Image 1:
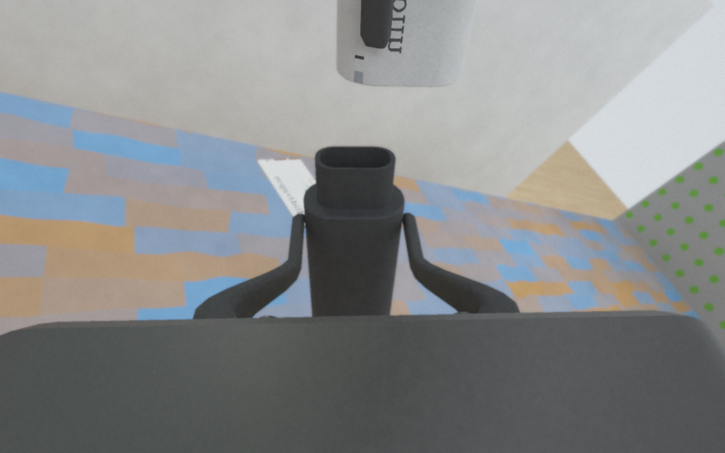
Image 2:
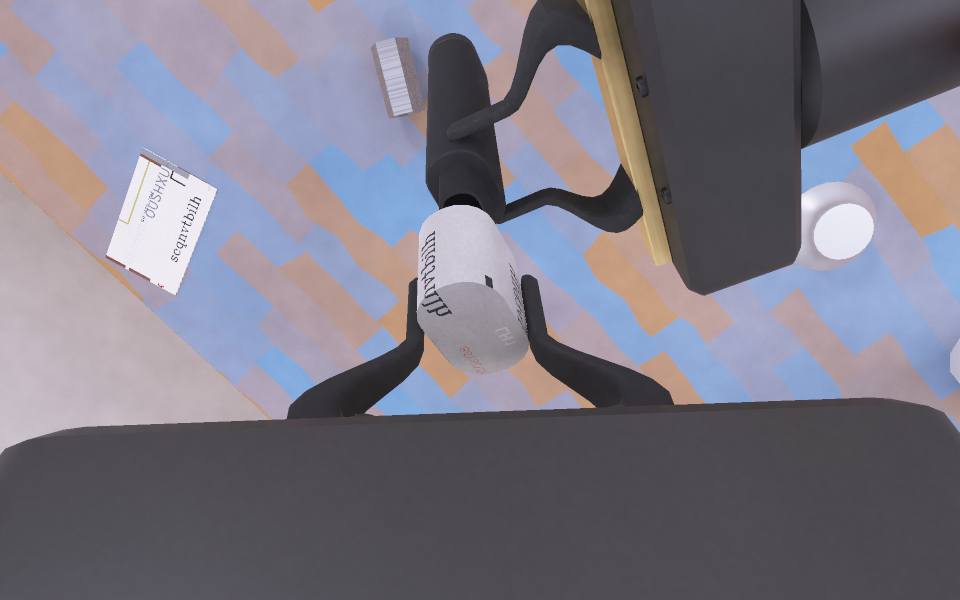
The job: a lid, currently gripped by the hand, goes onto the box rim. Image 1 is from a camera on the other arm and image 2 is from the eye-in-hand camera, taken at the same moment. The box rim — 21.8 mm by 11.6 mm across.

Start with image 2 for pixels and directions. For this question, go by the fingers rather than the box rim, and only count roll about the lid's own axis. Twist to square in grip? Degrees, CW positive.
+26.2°

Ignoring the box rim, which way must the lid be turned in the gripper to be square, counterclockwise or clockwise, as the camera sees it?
It must be turned clockwise in the gripper.

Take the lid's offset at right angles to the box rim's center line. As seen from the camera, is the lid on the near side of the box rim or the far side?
near

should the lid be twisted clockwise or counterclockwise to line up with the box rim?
clockwise

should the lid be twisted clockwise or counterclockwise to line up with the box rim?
clockwise

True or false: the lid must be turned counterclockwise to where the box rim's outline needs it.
False
